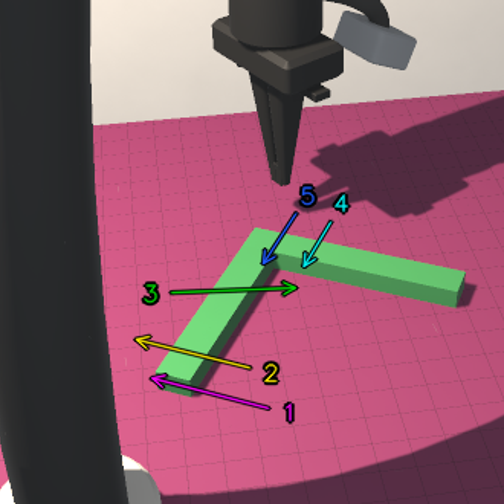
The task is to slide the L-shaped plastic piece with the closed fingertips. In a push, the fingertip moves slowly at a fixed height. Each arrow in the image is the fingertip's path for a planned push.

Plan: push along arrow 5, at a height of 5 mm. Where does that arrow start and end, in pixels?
From (296, 213) to (263, 263)

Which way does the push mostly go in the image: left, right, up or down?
down

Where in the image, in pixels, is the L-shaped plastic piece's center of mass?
(290, 289)

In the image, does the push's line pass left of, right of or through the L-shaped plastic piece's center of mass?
Left of it

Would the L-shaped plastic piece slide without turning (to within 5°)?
No
